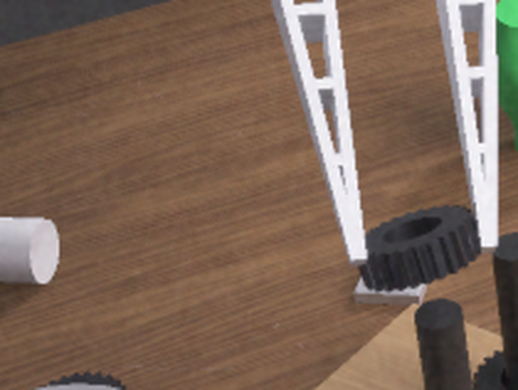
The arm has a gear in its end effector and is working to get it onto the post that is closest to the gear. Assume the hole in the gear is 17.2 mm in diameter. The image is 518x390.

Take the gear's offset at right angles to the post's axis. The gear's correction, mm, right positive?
2.0 mm

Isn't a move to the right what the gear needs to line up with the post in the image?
Yes

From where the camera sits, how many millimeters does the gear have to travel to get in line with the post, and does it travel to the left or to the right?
2.0 mm, to the right

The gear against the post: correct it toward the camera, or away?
toward the camera

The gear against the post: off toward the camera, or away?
away

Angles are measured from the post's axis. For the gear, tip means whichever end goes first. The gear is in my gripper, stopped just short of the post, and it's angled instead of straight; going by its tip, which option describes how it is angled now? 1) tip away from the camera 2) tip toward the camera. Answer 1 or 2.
2

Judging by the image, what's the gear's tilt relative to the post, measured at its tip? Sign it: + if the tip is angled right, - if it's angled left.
9.3°

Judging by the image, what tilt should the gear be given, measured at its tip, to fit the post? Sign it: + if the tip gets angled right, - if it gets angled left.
-9.3°
